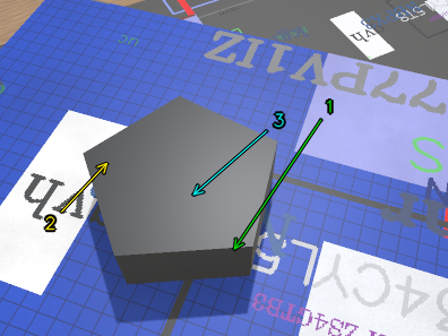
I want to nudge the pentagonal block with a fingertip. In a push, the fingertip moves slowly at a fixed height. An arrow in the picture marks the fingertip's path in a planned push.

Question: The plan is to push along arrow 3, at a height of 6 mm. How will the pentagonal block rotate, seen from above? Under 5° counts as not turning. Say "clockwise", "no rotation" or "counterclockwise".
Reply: no rotation
